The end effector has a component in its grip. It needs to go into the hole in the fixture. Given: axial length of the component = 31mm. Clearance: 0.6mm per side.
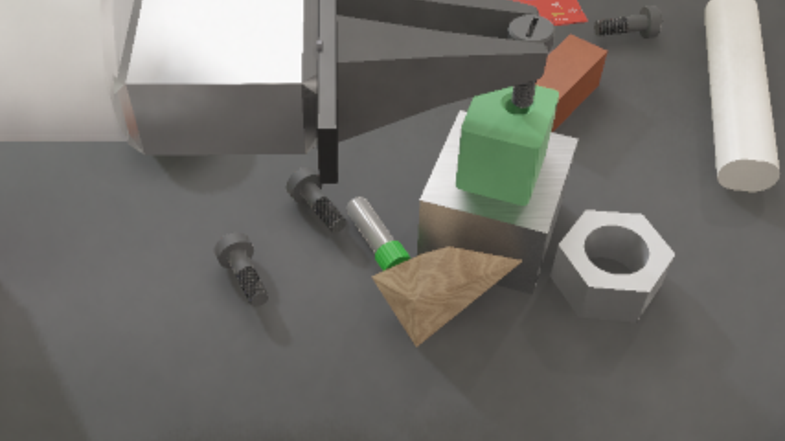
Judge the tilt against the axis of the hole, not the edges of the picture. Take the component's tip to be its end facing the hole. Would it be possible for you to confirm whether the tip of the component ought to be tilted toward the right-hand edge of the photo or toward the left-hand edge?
It ought to be tilted toward the left-hand edge.
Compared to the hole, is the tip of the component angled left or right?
Right.
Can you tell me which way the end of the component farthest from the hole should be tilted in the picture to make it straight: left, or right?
Right
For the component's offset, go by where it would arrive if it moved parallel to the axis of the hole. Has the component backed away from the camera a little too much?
No
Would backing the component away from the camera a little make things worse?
No
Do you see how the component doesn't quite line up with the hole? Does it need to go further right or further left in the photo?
It needs to go further left.
